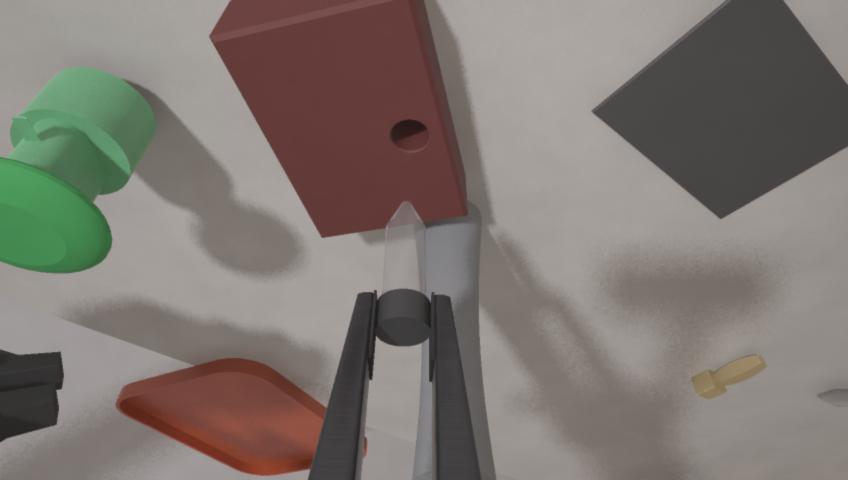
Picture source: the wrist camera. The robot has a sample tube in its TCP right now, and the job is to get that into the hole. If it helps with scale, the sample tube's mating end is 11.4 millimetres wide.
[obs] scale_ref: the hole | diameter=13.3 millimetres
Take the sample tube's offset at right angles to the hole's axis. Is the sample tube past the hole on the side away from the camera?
No
